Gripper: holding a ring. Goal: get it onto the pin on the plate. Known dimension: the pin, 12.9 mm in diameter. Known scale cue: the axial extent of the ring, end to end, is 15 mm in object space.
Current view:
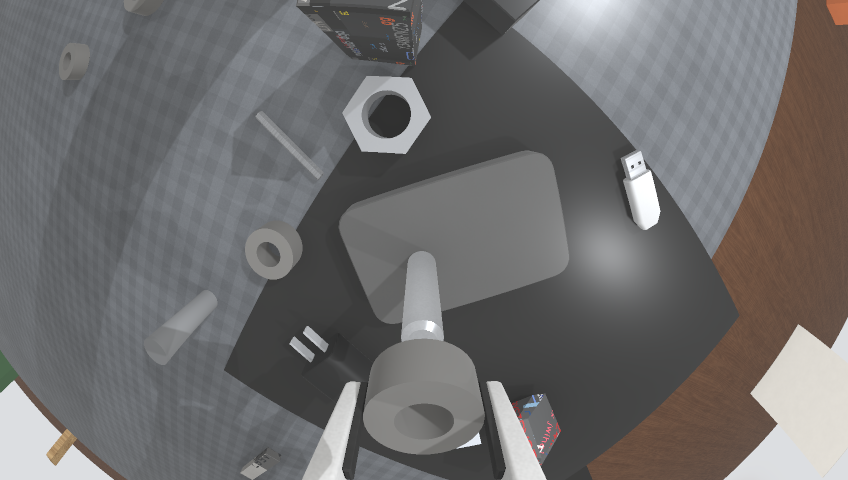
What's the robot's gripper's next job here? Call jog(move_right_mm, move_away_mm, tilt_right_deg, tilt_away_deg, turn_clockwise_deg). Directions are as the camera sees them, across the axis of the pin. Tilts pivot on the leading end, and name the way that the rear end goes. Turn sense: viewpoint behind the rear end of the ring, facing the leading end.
jog(-0.1, -0.1, 0, -1, 0)
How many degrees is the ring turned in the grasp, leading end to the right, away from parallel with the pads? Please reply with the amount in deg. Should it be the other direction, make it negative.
-1
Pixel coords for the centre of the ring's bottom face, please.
(423, 379)
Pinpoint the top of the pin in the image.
(422, 341)
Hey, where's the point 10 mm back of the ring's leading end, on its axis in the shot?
(423, 408)
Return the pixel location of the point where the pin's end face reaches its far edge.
(422, 353)
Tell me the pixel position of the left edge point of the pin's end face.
(407, 341)
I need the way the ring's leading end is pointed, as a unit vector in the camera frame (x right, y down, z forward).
[-0.02, -0.33, 0.94]
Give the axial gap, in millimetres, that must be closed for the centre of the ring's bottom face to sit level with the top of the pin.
16 mm
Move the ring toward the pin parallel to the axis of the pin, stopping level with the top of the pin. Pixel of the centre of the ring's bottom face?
(422, 342)
